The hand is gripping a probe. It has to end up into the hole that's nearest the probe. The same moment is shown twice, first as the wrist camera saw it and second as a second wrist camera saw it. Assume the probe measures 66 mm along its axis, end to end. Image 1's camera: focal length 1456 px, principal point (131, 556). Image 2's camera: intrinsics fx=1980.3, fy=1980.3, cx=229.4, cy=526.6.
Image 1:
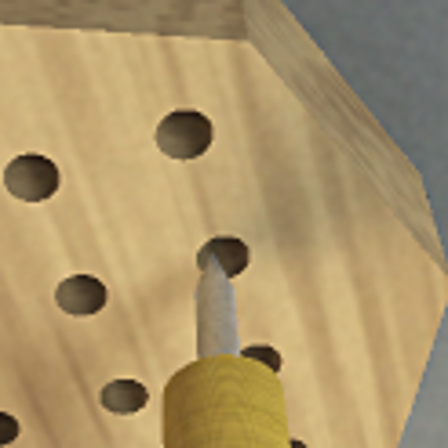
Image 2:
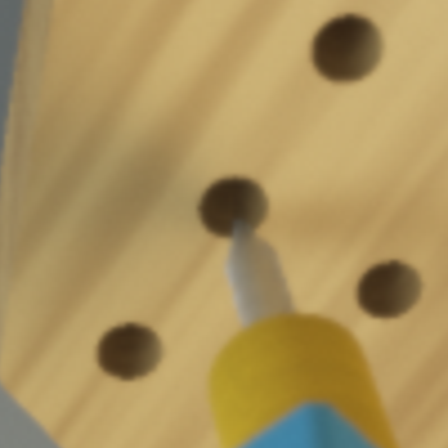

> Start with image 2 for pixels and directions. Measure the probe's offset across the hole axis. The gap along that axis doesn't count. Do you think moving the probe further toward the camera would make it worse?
No
